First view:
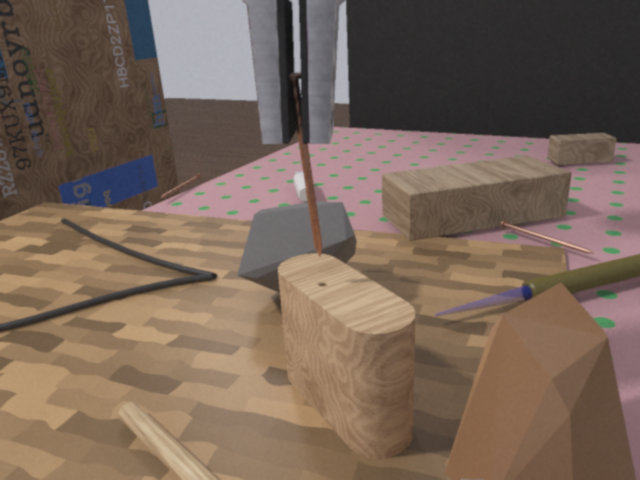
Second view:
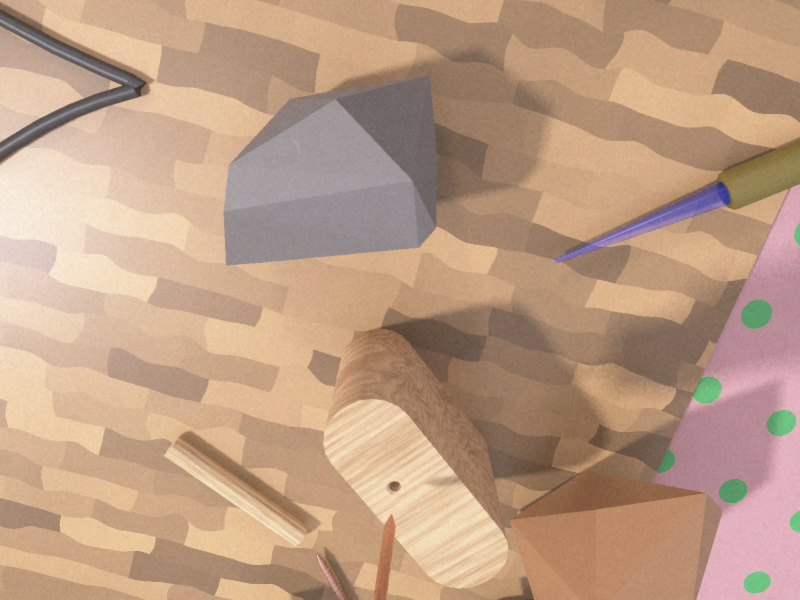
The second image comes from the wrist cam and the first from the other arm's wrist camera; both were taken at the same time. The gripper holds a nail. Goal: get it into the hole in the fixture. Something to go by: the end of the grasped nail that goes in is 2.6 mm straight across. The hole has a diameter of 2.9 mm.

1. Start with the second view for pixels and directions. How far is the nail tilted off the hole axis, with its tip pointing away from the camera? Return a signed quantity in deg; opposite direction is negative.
-4.4
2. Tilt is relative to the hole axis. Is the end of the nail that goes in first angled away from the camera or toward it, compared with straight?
toward
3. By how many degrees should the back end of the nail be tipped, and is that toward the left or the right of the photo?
3.9°, toward the right.
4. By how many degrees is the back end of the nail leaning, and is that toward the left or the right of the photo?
3.9°, toward the left.
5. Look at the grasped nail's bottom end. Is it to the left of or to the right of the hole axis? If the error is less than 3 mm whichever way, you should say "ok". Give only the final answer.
ok
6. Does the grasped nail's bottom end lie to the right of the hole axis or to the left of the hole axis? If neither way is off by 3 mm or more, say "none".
none
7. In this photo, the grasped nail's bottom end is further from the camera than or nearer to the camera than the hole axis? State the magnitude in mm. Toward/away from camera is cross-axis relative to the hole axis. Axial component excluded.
0.4 mm further
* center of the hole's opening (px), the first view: (323, 283)
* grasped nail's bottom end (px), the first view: (320, 256)
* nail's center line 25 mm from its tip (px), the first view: (309, 183)
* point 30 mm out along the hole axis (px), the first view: (318, 196)
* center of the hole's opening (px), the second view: (394, 487)
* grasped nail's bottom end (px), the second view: (391, 514)
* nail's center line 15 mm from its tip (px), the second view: (384, 563)
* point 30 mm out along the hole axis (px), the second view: (392, 574)
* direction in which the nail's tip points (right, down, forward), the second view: [0.08, -0.39, 0.92]
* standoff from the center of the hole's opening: 10.0 mm
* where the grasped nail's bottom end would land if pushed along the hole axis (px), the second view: (392, 489)
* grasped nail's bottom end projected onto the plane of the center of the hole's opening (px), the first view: (321, 284)
